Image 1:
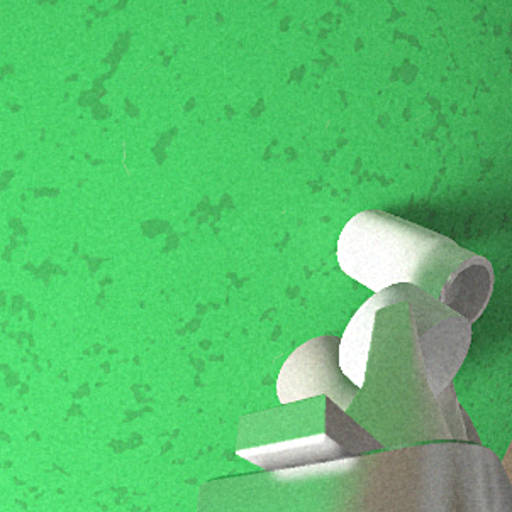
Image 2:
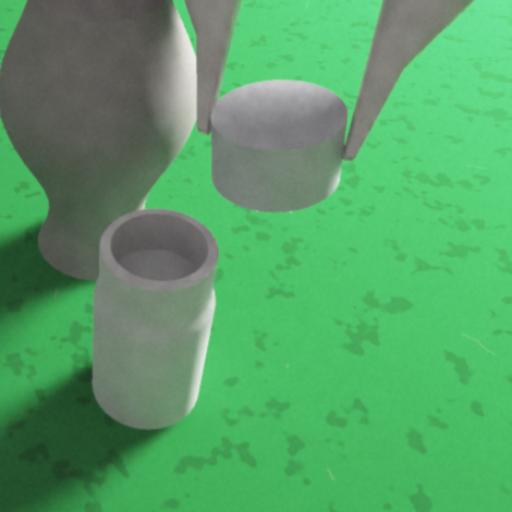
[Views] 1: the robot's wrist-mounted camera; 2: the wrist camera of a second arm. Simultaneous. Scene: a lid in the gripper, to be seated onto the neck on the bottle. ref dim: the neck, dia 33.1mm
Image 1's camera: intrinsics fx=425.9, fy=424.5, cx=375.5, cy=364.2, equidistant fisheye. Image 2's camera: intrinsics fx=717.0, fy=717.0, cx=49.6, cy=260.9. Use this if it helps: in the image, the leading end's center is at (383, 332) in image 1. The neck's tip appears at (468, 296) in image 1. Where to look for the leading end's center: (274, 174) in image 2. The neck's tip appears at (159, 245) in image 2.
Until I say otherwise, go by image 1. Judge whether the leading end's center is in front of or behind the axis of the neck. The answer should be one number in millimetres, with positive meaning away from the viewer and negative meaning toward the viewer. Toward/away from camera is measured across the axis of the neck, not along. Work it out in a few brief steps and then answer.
Image 1: leading end at (383, 332), neck at (468, 296)
Image 2: leading end at (274, 174), neck at (159, 245)
Let g be the gap along the axis, d the offset away from image 1's camera, and s the offset downward in image 1
s ≈ 26.5 mm
In image 1 it looks -18.2 mm out along the axis: 0.83 g + 0.55 d - 0.05 s = -18.2
In image 2 it looks 31.8 mm across the axis (right is positive): -0.99 d - 0.15 s = 31.8
Solving: g = 3.6 mm, d = -36.1 mm
Final answer: -36.1
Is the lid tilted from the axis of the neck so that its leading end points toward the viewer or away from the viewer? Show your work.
Leading end at (383, 332)
20 mm back along its center line: (428, 367)
If it were straight, that would be at (425, 362)
The difference has a component of 4.8 px away from the viewer
At about 1.88 px/mm, that's 4.8 / 1.88 = 2.6 mm
Its tail end leans asin(2.6 / 20) = 7° that way, so its leading end points toward the viewer
Final answer: Toward
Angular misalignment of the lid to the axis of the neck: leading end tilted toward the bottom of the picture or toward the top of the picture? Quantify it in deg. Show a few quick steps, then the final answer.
Leading end at (383, 332)
20 mm back along its center line: (428, 367)
If it were straight, that would be at (425, 362)
The difference has a component of 3.2 px toward the bottom of the picture
At about 3.35 px/mm, that's 3.2 / 3.35 = 1.0 mm
Its tail end leans asin(1.0 / 20) = 3° that way, so its leading end points toward the top of the picture
Final answer: Up, 3°
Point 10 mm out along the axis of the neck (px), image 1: (487, 306)
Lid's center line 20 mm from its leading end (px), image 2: (277, 116)
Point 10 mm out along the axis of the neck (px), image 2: (161, 218)
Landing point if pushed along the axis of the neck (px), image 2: (271, 184)
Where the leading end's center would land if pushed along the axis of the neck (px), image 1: (376, 327)
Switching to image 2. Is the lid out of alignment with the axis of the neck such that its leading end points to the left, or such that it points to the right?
Right
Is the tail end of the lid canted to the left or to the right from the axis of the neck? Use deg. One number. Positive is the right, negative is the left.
-8
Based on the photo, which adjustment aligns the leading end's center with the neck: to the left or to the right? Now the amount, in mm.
Left, 28.6 mm
